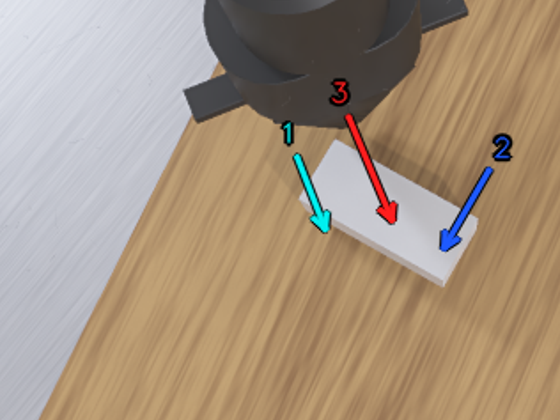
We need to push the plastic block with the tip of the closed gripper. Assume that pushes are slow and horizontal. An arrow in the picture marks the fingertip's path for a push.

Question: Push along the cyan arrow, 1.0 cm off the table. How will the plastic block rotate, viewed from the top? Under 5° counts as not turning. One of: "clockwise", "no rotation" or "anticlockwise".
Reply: anticlockwise
